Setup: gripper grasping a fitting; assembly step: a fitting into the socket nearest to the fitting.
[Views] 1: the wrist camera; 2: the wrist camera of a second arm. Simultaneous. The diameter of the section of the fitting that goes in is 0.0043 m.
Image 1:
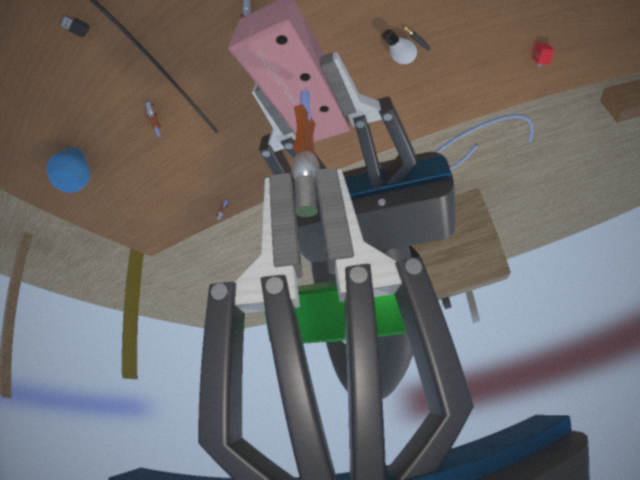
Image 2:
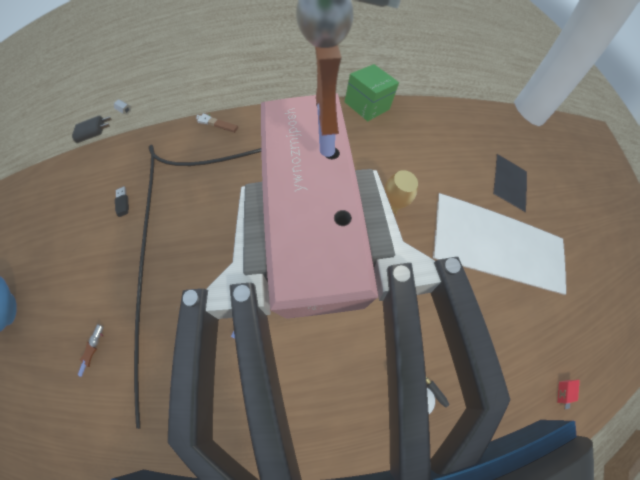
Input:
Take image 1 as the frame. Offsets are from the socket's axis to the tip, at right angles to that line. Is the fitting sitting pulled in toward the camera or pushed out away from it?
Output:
Pushed out away from the camera, 4.2 mm.
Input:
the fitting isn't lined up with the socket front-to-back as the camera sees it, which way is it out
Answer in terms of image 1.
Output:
back, away from the camera
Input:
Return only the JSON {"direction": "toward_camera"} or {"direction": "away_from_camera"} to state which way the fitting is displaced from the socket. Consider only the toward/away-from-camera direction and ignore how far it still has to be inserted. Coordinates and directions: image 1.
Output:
{"direction": "away_from_camera"}
